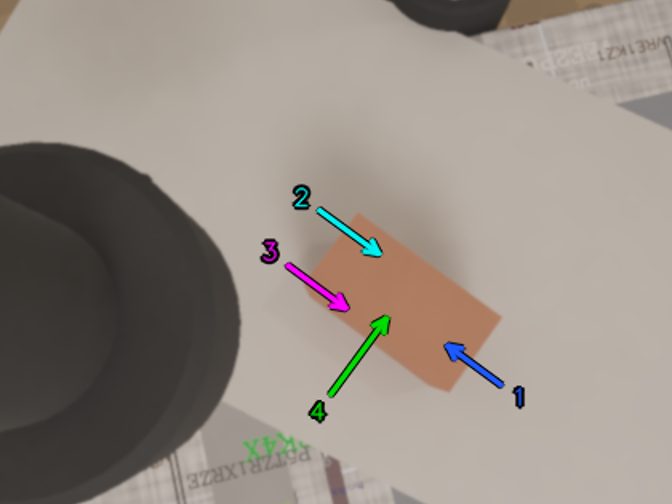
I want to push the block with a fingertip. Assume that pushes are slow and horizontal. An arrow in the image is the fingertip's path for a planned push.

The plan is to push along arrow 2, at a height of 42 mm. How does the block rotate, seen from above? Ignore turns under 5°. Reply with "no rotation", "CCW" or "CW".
CW
